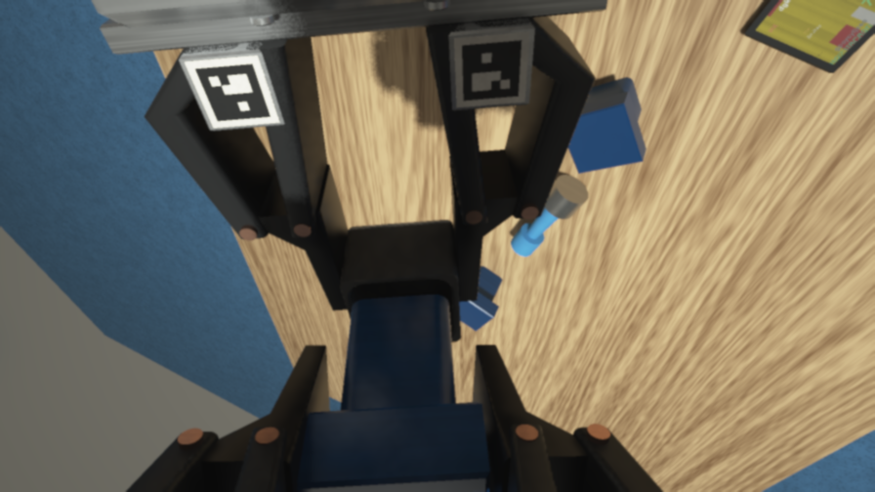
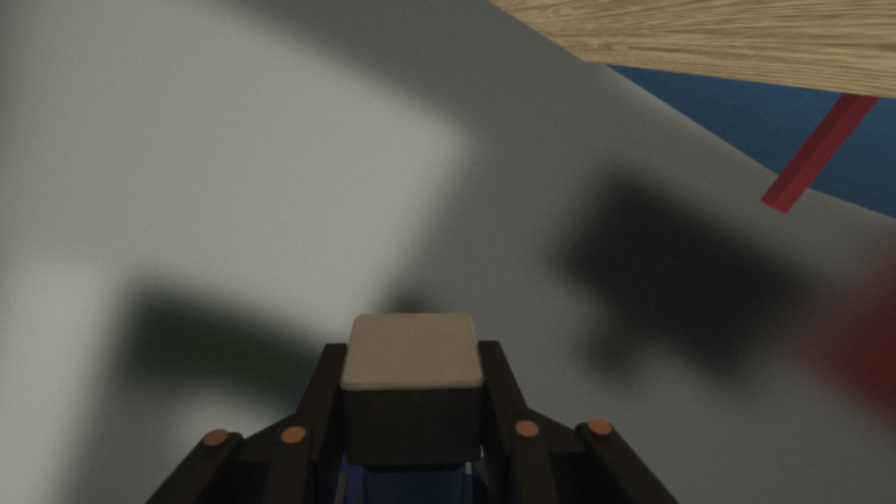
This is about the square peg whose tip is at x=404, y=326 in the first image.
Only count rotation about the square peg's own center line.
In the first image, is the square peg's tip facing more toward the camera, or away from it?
Away
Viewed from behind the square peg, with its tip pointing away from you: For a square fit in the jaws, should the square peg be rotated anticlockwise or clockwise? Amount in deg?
Clockwise, 7°
